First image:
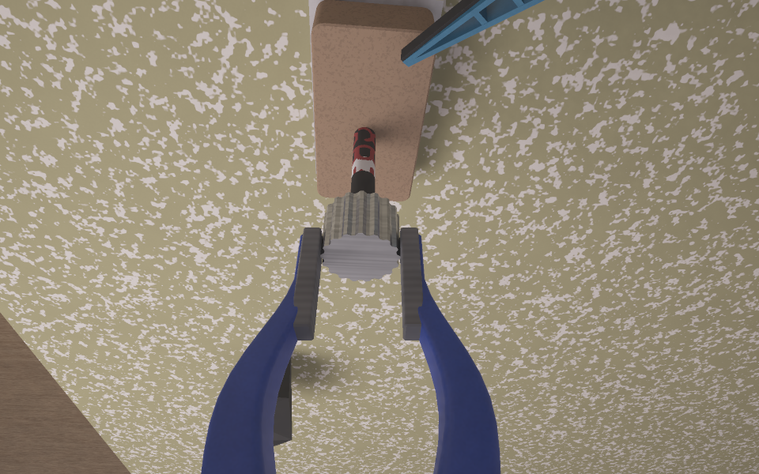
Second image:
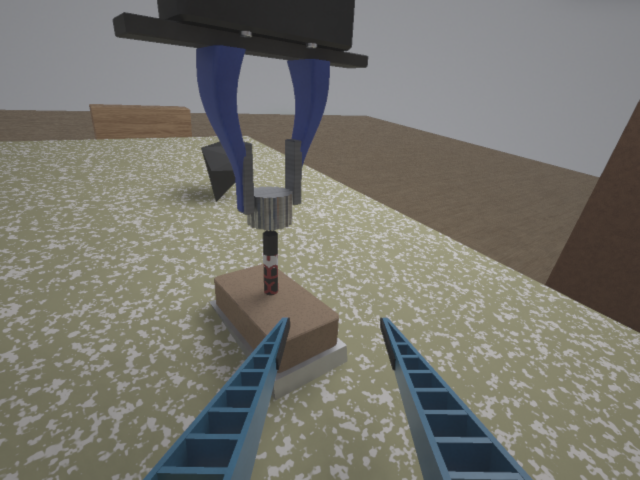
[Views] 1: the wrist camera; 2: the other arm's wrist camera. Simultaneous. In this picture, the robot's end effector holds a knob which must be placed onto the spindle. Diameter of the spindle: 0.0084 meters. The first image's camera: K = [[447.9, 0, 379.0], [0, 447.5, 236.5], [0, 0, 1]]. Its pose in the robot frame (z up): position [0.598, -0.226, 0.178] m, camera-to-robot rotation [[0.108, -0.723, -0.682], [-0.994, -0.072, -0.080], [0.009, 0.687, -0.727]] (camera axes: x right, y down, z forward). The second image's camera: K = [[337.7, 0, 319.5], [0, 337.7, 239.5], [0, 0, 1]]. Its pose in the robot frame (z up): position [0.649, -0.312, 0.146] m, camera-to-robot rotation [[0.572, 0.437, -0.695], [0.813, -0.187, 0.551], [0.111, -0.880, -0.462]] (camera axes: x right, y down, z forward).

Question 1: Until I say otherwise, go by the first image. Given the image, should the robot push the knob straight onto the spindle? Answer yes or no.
Yes. It's lined up and straight, so push it straight on.

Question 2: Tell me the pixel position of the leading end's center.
(361, 217)

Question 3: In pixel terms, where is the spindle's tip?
(362, 204)

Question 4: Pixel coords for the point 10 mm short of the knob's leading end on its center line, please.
(361, 240)

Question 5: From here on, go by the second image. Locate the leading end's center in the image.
(269, 222)

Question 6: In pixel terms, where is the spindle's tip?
(270, 232)

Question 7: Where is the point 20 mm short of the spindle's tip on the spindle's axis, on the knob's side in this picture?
(269, 197)

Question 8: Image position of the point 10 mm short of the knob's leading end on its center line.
(269, 204)

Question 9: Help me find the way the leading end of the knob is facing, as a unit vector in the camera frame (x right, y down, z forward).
[-0.04, 0.92, 0.38]

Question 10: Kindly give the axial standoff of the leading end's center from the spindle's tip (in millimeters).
6

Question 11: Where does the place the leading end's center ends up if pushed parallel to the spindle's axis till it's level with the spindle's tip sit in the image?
(270, 232)

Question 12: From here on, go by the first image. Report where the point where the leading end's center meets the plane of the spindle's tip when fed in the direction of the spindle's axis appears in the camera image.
(362, 204)

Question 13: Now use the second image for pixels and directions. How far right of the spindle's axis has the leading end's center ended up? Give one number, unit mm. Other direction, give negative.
0
